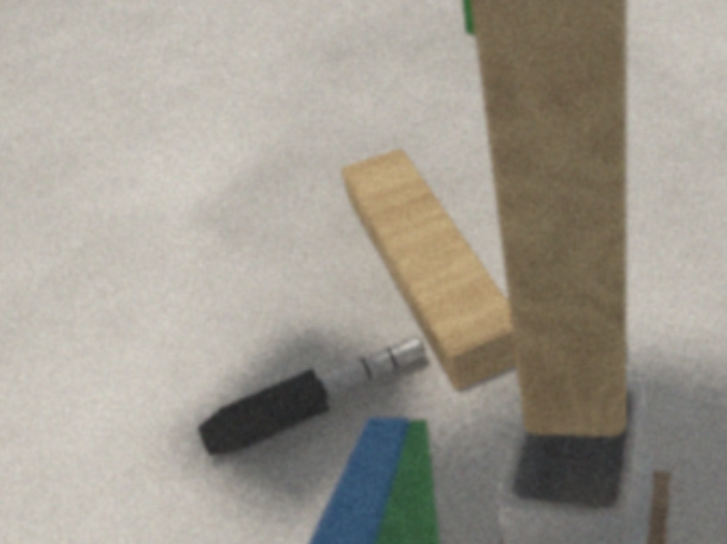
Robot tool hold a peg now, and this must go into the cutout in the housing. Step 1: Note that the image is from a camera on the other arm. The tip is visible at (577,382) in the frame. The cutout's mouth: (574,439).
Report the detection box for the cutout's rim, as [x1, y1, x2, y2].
[509, 379, 633, 507]
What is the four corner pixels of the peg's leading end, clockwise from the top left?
(541,336), (620,337), (618,434), (530,431)
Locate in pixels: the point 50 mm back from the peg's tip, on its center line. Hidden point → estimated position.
(564,138)
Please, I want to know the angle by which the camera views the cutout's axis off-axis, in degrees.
36°
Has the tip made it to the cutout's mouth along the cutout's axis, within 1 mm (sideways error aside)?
No
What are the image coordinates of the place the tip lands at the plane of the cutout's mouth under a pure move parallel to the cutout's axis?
(579,412)
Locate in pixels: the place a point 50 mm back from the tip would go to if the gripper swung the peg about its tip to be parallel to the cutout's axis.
(564,138)
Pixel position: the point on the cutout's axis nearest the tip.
(572,408)
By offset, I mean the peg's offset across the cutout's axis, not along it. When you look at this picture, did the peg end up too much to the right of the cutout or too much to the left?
right
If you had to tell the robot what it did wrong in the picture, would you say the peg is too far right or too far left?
I'd say it's too far right.
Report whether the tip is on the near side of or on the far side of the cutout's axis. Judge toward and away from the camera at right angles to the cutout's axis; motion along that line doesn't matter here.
Far side
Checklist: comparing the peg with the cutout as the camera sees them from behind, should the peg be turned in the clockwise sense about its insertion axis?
Yes
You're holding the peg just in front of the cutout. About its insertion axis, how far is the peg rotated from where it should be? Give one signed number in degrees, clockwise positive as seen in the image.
-6°
